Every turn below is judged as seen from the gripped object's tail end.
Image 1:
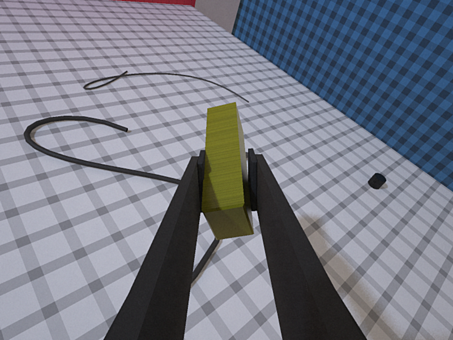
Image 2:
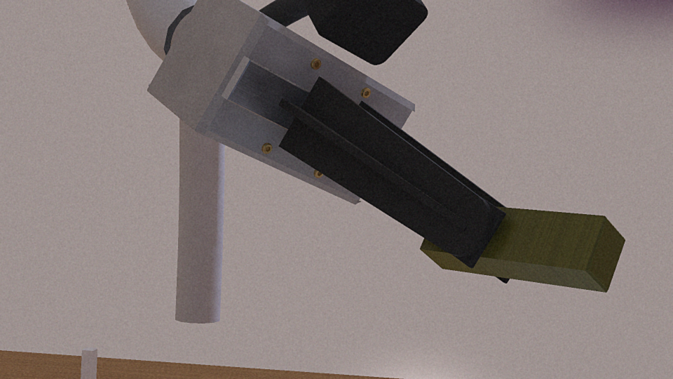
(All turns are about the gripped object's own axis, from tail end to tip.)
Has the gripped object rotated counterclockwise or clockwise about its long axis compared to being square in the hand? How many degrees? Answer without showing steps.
counterclockwise, 12°

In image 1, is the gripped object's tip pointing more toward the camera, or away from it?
away
